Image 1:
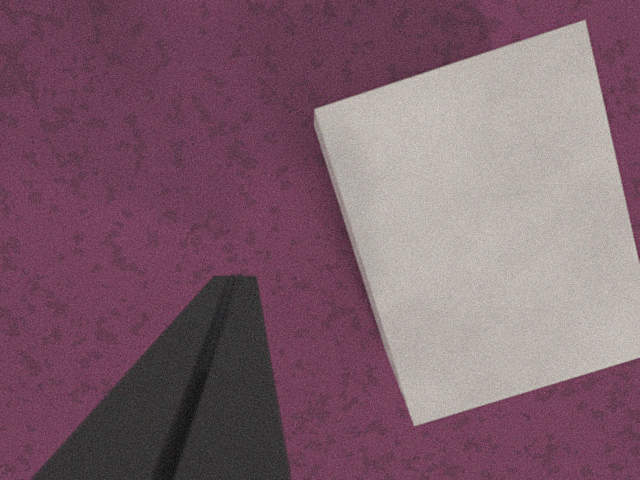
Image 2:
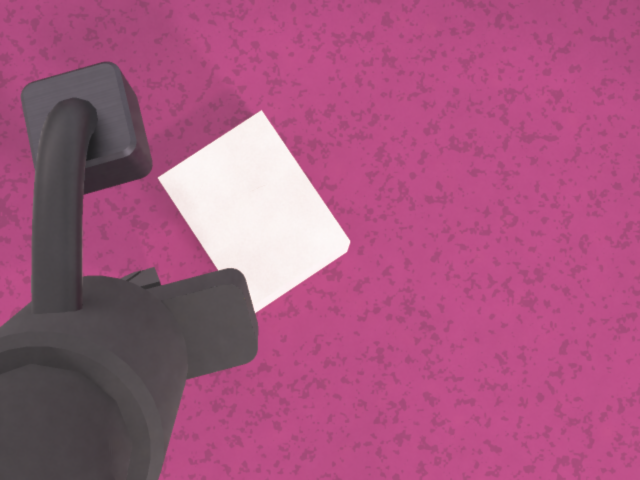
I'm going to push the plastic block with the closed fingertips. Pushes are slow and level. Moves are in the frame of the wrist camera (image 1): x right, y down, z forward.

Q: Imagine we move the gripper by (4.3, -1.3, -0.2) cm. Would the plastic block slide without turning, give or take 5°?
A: Yes

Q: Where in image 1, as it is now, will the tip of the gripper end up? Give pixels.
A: (404, 248)

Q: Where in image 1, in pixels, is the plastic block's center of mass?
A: (461, 222)

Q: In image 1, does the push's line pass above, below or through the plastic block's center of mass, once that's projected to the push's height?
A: Through it

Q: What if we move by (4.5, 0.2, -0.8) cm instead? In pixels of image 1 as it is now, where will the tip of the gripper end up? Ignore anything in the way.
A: (419, 311)

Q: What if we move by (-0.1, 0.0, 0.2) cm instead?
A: (233, 298)

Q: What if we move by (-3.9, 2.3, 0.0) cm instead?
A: (86, 389)

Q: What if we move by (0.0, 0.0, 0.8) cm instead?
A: (242, 296)

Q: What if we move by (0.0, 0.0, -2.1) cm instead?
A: (221, 311)

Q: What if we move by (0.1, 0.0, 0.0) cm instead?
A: (241, 299)
